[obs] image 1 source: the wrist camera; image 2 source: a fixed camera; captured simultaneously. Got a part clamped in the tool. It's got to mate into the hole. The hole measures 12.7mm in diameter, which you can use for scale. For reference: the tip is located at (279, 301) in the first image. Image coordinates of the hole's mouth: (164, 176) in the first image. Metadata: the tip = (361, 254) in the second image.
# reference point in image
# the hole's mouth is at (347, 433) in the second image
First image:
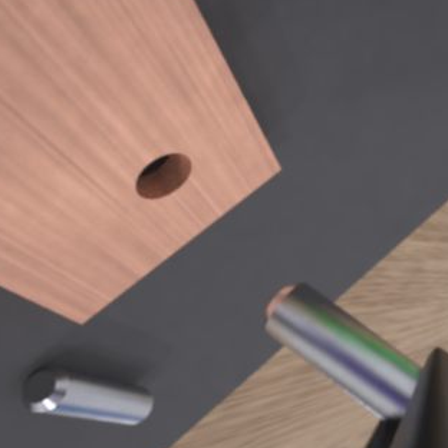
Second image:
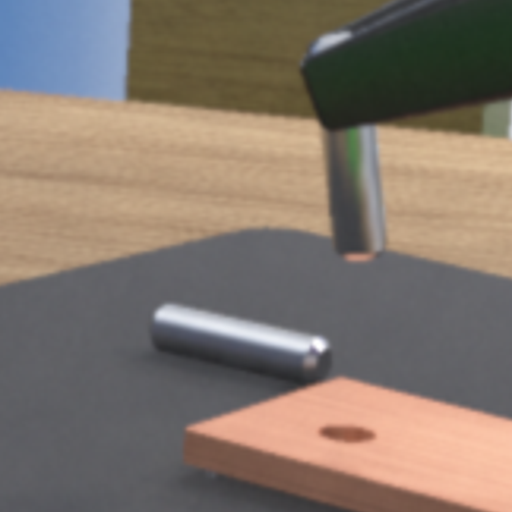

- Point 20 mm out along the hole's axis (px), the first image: (219, 236)
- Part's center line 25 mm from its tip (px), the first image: (381, 377)
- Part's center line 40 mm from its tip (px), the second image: (342, 74)
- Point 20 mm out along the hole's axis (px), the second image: (354, 344)
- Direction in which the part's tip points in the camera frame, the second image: [0.10, 0.95, 0.28]
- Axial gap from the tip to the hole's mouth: 40 mm
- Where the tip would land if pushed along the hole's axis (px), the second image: (348, 433)
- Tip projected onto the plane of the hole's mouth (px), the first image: (163, 176)
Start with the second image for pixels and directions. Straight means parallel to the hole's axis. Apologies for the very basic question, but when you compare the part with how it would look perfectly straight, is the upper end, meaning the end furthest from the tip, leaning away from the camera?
No
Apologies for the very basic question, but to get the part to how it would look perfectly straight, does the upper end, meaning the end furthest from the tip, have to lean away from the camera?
Yes
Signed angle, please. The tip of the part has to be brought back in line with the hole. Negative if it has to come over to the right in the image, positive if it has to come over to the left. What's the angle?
9.7°
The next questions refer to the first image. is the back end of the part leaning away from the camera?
yes
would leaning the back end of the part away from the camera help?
no
